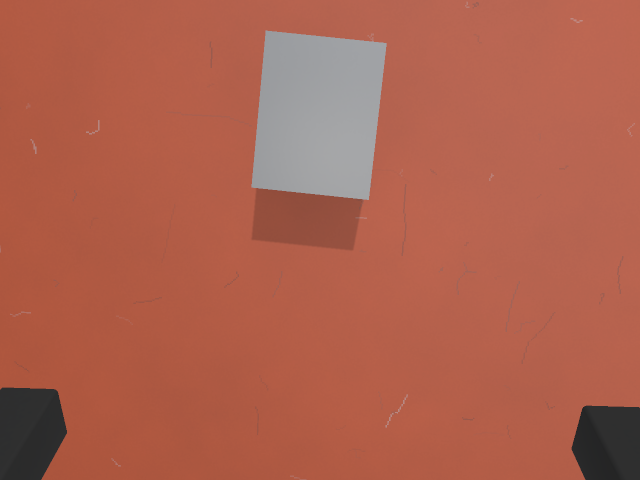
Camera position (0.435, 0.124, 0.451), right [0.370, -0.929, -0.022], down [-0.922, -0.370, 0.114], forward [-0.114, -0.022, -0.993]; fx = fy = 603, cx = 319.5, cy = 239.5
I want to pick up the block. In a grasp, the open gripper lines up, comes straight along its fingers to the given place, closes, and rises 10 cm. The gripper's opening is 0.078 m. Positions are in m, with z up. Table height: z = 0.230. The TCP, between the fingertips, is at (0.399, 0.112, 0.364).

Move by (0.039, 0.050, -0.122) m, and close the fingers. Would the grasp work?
No

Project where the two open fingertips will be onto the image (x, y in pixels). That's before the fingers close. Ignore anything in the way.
(120, 117) and (347, 122)
